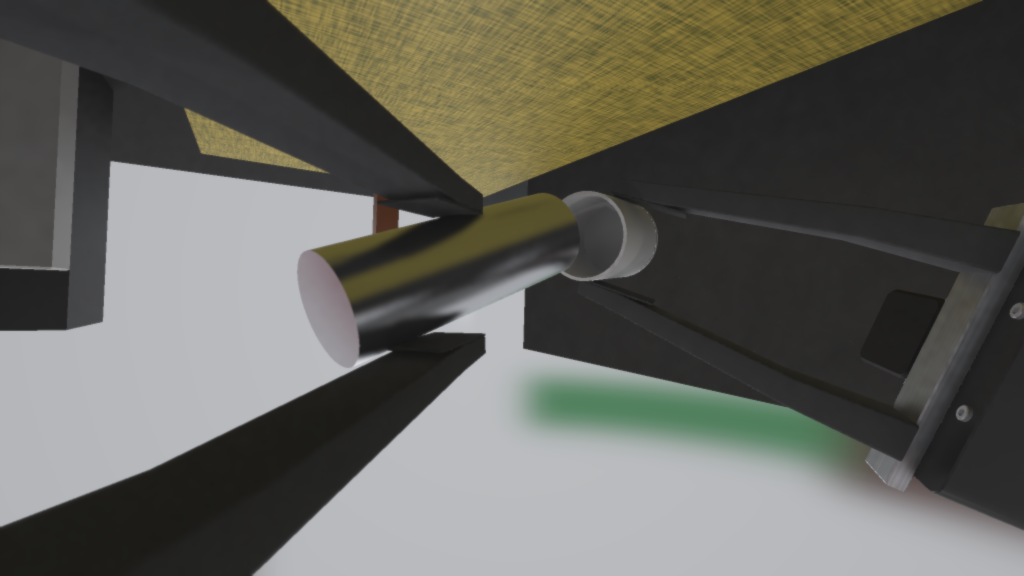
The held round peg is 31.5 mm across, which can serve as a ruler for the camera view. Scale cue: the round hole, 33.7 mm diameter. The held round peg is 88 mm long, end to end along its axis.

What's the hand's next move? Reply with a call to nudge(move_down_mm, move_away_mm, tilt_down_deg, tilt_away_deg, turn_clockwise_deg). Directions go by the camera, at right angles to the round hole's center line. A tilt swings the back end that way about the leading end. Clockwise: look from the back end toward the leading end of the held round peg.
nudge(-0.4, -8.1, -16, -9, 0)
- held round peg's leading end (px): (546, 234)
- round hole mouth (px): (583, 236)
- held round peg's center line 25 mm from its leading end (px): (500, 250)
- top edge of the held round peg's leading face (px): (542, 193)
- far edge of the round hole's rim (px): (547, 233)
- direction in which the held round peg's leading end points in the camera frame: [0.69, -0.30, 0.66]
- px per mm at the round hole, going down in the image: 2.5
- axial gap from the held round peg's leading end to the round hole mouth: 15.8 mm
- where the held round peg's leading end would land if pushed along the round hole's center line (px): (565, 235)
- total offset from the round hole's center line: 8.1 mm
